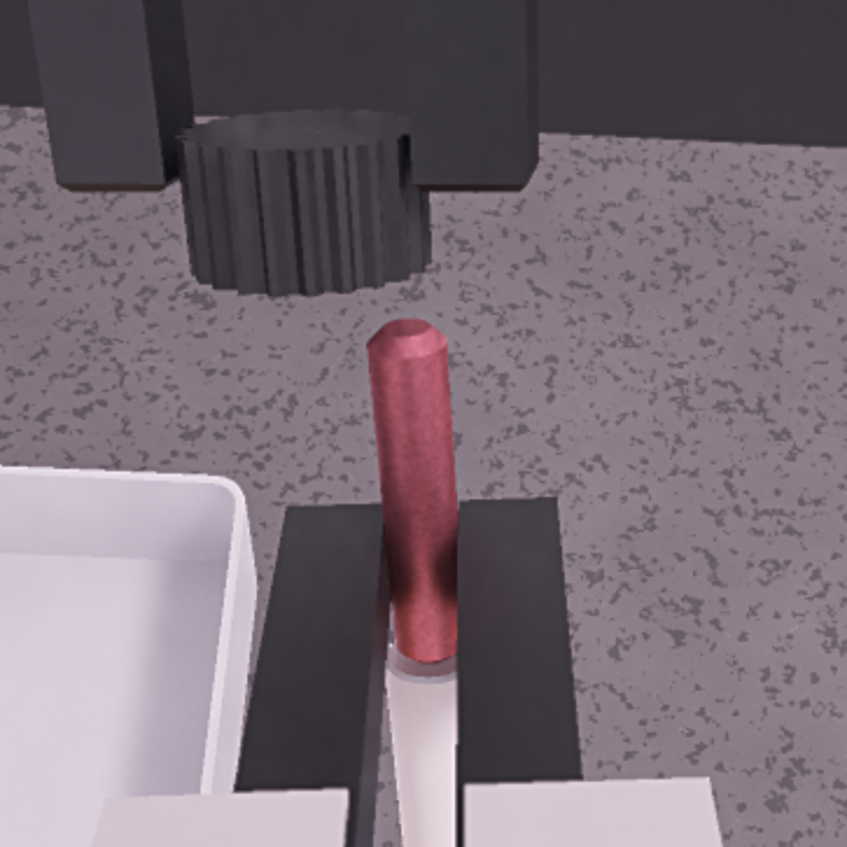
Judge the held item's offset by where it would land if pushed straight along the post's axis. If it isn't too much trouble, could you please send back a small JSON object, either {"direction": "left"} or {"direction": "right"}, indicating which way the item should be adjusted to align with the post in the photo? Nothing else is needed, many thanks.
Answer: {"direction": "right"}
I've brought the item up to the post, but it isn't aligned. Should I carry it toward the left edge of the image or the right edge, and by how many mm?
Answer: The right edge, 9 mm
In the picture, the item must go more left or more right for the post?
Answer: More right
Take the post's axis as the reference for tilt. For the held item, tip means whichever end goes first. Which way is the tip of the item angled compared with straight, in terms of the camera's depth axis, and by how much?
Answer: Toward the camera, 6°
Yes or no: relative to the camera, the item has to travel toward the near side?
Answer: Yes
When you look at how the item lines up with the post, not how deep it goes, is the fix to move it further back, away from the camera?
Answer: No
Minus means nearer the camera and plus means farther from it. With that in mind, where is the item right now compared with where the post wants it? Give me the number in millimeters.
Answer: +6 mm
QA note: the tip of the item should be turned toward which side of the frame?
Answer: Right
